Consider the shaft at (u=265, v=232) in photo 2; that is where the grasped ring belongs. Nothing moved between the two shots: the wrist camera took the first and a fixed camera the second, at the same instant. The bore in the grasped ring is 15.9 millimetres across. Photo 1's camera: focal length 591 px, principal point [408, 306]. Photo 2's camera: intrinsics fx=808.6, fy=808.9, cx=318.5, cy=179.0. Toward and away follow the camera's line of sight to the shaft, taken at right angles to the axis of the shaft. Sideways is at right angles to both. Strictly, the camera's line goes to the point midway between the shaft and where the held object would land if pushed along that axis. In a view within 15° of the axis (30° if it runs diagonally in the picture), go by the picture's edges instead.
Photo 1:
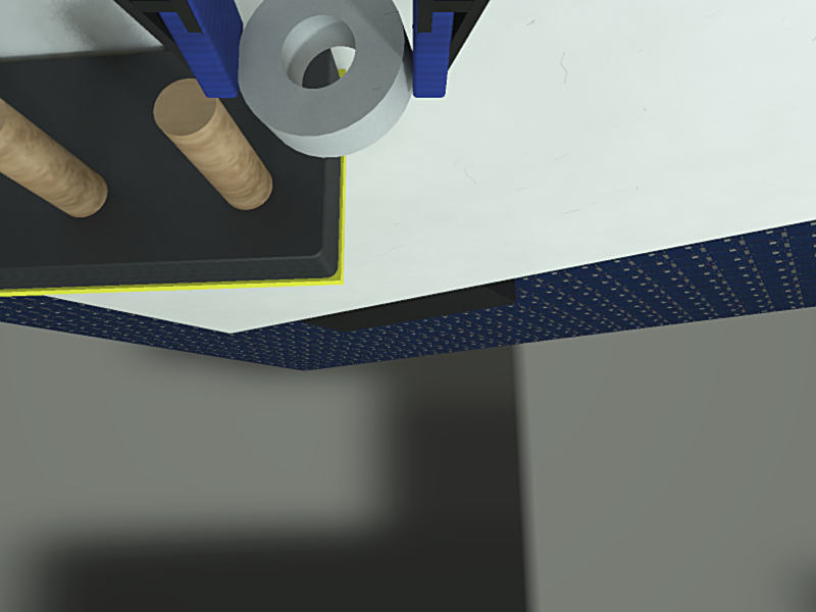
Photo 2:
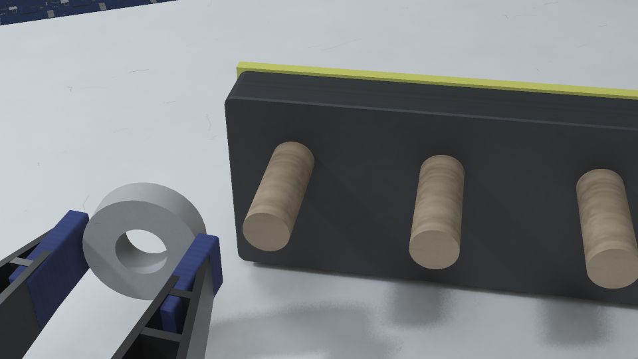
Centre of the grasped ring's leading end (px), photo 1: [336, 80]
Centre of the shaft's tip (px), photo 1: [184, 106]
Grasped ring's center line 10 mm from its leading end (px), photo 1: [320, 55]
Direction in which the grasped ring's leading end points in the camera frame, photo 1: [0.21, 0.13, 0.97]
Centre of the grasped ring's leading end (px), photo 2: [150, 232]
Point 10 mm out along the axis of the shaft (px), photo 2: [258, 252]
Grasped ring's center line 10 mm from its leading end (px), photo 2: [142, 249]
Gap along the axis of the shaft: 3.9 mm
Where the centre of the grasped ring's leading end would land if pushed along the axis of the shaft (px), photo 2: [154, 224]
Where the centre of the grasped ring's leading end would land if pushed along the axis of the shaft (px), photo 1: [339, 90]
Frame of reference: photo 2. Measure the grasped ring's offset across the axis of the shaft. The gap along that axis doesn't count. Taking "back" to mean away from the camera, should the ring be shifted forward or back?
forward
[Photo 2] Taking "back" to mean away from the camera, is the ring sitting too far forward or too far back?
too far back
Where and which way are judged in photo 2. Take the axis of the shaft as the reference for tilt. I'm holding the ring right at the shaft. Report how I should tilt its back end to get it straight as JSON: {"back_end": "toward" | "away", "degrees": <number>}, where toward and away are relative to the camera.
{"back_end": "away", "degrees": 9}
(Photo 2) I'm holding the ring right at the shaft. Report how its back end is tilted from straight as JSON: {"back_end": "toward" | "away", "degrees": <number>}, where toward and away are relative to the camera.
{"back_end": "toward", "degrees": 9}
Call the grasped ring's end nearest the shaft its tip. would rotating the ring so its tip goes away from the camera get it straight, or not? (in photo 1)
no
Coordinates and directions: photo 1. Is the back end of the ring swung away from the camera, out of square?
No
